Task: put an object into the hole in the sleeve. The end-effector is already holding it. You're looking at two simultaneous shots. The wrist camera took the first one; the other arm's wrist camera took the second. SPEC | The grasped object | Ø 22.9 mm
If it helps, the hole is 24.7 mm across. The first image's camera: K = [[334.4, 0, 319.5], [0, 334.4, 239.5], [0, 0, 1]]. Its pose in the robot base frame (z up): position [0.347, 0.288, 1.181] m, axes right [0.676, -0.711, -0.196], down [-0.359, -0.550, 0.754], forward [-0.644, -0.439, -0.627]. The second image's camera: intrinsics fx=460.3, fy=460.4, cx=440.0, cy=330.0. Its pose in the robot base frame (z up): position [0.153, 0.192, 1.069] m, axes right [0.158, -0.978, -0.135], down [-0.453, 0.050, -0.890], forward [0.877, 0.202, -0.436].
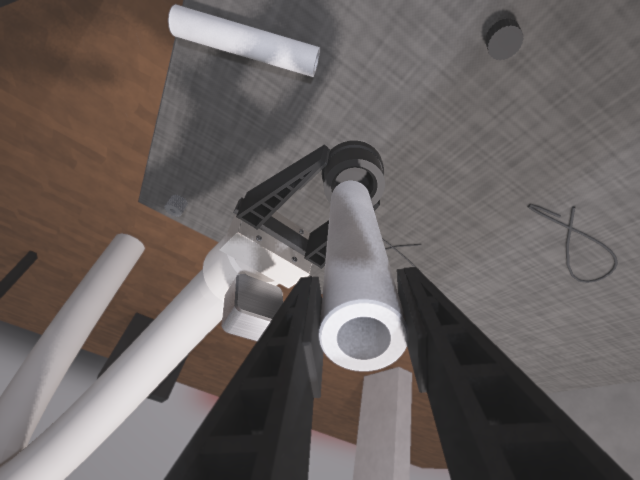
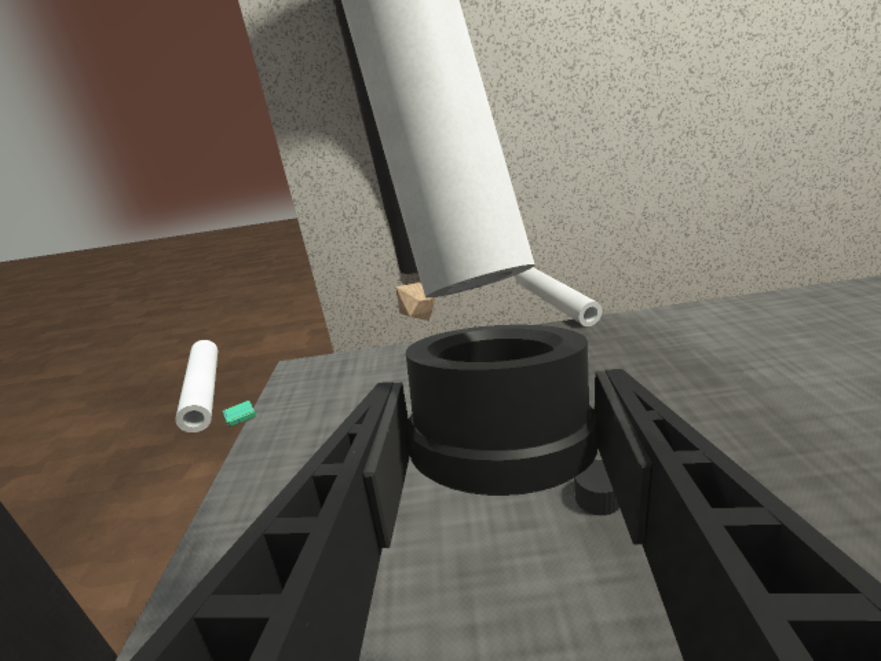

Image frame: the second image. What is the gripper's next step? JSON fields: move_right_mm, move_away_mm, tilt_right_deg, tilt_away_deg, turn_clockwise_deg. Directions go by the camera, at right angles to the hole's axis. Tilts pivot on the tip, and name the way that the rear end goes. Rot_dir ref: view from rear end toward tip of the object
{"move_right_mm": 2.1, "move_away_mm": 2.3, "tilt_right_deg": 12, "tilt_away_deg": -11, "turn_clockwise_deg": 0}
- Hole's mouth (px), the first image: (354, 187)
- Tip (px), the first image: (350, 199)
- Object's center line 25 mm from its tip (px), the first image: (351, 213)
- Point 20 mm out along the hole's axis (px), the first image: (356, 205)
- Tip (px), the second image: (479, 282)
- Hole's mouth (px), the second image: (494, 343)
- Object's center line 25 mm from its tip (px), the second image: (446, 164)
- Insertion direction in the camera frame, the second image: [0.09, 0.98, 0.20]
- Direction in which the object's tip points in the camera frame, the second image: [0.27, 0.96, -0.02]
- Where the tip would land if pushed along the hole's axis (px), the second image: (484, 346)
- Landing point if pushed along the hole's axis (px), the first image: (349, 187)
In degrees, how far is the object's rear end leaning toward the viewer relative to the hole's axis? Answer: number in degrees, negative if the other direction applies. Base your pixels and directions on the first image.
16.3
